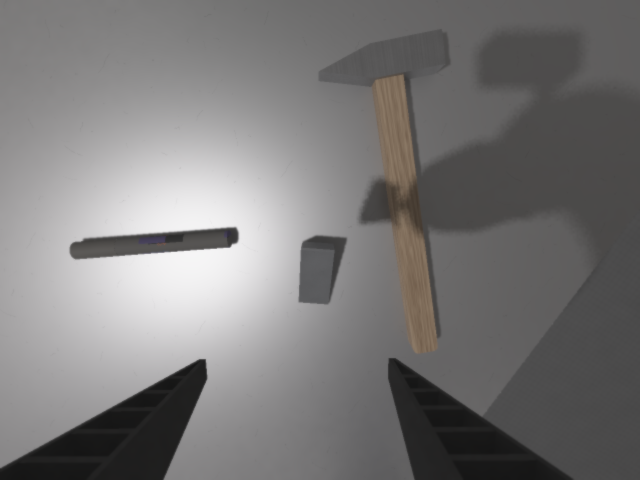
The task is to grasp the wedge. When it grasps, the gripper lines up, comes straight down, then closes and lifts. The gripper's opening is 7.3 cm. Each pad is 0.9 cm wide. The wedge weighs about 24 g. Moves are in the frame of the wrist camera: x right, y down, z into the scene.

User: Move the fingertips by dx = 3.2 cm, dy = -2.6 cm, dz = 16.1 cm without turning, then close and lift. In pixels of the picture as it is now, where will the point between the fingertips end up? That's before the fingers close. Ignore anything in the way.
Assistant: [345, 268]

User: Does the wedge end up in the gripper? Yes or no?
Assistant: No
